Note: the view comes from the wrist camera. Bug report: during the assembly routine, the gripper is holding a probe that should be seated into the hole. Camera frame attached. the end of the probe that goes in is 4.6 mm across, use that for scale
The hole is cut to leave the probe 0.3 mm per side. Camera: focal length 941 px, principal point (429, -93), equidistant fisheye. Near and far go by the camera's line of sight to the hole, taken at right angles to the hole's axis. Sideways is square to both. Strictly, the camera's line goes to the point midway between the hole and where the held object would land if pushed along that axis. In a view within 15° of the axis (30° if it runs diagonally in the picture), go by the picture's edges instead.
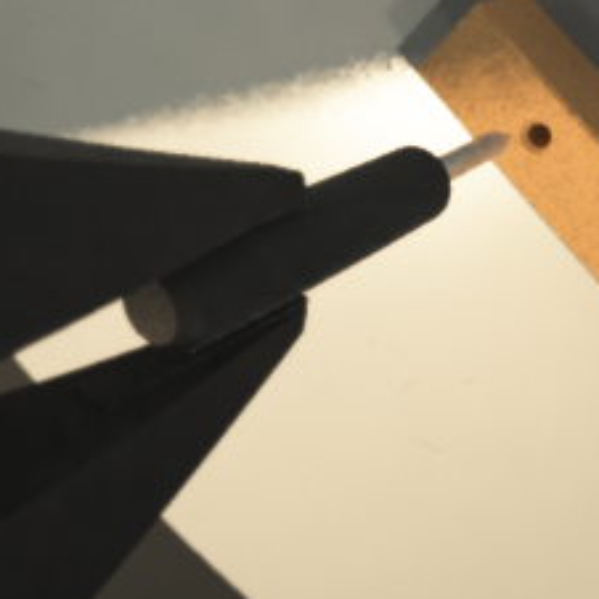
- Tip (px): (509, 135)
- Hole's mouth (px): (537, 136)
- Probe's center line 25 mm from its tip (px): (444, 169)
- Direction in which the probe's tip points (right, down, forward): [0.48, 0.00, 0.88]
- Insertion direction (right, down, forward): [0.48, 0.00, 0.88]
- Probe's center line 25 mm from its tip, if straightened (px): (444, 168)
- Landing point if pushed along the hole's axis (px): (534, 122)

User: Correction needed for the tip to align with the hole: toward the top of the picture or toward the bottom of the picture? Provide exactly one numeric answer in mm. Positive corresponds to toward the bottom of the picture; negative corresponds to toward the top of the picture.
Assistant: 2.7

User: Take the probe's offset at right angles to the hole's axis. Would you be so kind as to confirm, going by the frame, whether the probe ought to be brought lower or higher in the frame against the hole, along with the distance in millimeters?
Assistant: Lower, 2.7 mm
